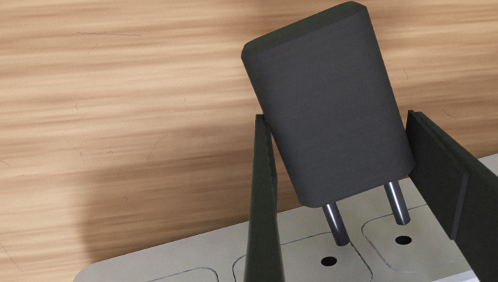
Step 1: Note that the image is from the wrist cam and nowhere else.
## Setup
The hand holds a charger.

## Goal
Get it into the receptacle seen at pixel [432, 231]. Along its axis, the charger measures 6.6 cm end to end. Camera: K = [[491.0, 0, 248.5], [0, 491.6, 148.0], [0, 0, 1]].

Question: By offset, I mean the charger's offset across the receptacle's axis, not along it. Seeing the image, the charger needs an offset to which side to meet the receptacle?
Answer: The right
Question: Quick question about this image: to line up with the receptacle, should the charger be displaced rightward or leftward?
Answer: It should be displaced rightward.
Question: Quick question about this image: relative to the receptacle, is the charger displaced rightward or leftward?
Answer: It's displaced leftward.
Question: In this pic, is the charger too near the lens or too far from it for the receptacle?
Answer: Too near
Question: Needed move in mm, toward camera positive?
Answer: -6 mm
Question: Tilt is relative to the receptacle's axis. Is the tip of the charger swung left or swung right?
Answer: It's swung right.
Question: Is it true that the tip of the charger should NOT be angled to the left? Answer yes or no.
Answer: no
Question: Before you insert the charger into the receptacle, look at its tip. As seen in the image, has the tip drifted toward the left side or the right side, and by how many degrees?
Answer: The right side, 11.2 degrees
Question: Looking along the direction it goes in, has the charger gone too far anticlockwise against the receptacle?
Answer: No
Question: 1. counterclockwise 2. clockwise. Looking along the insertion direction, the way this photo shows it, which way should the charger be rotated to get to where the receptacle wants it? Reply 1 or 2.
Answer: 1
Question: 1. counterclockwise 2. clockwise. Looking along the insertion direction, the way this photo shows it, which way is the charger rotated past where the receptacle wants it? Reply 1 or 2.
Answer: 2
